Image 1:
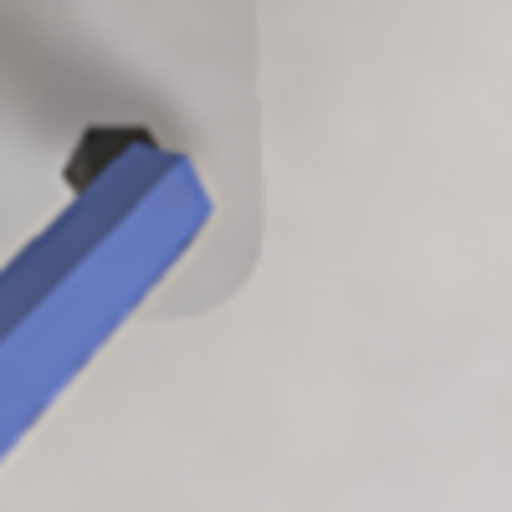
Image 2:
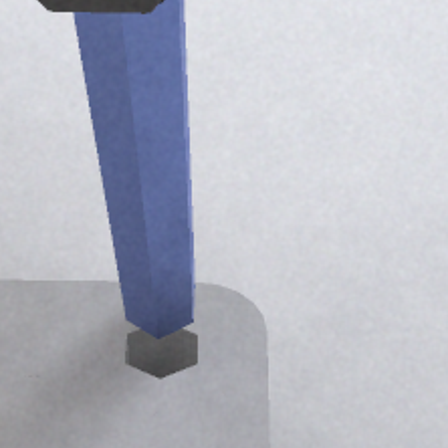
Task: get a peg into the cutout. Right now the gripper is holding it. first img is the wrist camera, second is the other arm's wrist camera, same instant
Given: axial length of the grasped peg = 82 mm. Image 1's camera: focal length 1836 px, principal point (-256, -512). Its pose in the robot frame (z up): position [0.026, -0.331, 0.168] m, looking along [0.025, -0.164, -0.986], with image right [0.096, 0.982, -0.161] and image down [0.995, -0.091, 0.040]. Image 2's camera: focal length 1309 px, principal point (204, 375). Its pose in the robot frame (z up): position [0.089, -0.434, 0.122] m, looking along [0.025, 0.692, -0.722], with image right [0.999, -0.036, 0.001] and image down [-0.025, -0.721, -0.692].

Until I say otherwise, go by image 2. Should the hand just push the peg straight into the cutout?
Not yet. Tilt the peg's rear end 24° away from the camera, pivoting on its tip. Shift the peg 3.1 mm toward the camera. Then guide it straight in.
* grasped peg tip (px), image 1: (160, 195)
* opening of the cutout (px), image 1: (119, 174)
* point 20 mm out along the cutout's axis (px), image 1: (130, 291)
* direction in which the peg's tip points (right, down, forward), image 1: [0.55, -0.05, 0.83]
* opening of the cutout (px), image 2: (161, 349)
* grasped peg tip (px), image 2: (160, 303)
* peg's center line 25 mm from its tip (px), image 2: (150, 199)
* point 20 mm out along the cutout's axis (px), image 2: (157, 209)
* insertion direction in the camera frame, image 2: [0.00, 0.69, 0.72]
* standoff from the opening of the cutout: 4.1 mm
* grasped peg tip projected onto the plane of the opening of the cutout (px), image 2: (161, 330)
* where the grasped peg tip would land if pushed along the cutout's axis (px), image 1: (157, 174)
